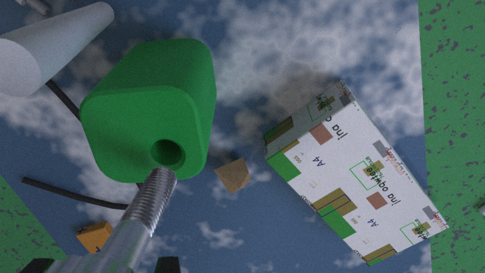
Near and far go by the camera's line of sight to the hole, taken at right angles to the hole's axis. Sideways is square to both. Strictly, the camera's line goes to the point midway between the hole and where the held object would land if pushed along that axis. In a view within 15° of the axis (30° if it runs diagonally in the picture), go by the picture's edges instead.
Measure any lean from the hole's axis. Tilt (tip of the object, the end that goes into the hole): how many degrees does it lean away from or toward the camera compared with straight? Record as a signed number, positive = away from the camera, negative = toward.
5.7°
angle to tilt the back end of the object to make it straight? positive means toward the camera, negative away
-5.7°
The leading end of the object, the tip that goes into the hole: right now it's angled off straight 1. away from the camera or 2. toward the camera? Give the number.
1
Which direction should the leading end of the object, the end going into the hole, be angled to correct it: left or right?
left
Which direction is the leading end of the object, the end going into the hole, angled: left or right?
right
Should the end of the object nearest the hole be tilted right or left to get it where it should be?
left
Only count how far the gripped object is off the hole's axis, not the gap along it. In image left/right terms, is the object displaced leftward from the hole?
No
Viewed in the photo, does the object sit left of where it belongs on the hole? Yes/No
No
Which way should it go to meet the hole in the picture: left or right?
Left
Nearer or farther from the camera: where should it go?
nearer
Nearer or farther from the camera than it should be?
farther
